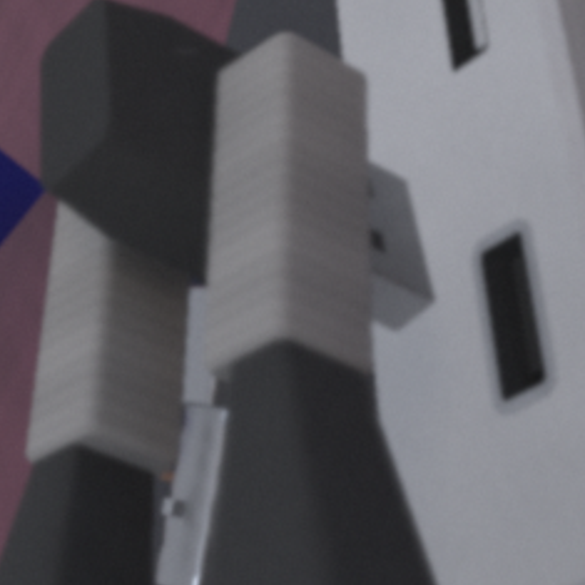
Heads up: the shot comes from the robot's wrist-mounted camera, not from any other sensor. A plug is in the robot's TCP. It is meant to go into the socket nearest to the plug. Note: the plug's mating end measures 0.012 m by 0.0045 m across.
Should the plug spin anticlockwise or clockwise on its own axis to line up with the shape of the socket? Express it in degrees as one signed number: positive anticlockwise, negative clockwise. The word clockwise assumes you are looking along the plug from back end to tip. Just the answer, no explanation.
-12.3
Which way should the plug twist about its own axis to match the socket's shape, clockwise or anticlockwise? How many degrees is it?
Clockwise, 12.3°
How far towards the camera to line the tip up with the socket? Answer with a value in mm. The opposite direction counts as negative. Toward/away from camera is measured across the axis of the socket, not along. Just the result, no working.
+1
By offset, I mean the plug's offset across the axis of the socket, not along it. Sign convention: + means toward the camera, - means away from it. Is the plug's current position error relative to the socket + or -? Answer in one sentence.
The error is -.
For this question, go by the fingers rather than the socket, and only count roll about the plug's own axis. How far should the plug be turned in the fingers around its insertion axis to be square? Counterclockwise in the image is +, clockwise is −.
-12.3°
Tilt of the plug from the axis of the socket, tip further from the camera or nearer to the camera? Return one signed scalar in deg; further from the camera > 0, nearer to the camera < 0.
+0.7
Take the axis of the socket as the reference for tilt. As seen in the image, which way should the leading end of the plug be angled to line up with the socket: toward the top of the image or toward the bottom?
top
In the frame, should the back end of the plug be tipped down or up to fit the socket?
down
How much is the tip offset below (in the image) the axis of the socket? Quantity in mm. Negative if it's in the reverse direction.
-2
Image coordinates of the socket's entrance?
(512, 314)
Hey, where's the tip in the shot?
(402, 254)
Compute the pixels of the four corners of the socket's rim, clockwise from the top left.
(479, 253), (521, 228), (548, 381), (502, 404)
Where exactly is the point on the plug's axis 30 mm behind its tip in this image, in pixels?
(98, 101)
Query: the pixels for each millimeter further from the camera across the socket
8.6
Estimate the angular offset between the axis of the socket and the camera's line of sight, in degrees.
47.7°
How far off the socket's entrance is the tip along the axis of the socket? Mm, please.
11 mm
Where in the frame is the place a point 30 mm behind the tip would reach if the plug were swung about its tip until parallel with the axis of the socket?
(76, 154)
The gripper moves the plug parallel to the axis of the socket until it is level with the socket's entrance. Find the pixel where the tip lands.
(506, 286)
